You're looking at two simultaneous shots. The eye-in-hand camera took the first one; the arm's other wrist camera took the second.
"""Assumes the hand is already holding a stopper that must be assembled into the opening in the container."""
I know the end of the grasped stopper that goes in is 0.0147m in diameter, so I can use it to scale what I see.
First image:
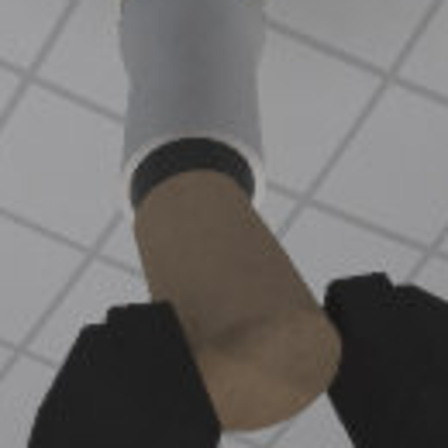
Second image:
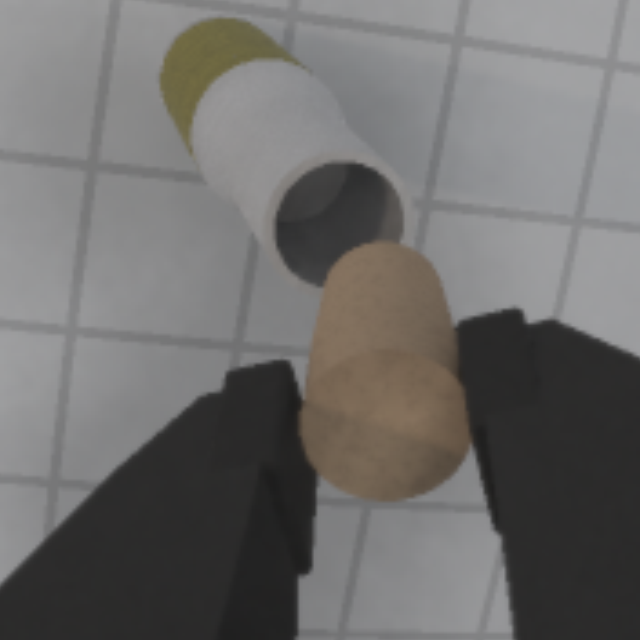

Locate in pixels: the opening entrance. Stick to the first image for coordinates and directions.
(192, 190)

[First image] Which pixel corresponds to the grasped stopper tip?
(190, 218)

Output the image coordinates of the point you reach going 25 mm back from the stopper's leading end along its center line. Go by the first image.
(252, 351)

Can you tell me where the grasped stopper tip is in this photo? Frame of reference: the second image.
(383, 297)

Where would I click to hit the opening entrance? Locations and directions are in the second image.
(339, 226)

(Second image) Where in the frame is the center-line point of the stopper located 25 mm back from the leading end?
(386, 408)

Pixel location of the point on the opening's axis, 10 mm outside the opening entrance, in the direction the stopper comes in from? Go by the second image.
(360, 251)

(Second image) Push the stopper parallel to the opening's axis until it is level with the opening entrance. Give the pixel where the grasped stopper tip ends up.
(354, 260)

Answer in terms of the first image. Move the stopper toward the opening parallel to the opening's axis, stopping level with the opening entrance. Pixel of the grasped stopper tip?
(191, 159)

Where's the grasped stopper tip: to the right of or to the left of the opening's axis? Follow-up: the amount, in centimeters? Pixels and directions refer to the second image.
Right, 0.17 cm

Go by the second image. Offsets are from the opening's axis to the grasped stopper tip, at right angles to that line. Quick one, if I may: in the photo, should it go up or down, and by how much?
Up, 4.3 mm

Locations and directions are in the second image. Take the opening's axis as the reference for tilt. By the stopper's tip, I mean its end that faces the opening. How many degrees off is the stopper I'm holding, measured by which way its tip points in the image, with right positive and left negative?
14°

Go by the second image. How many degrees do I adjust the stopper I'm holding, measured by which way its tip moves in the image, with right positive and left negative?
-14°

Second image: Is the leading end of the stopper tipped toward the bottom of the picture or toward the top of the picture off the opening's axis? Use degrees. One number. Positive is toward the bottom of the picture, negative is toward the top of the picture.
-4

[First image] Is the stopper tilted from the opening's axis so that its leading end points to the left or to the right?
Left
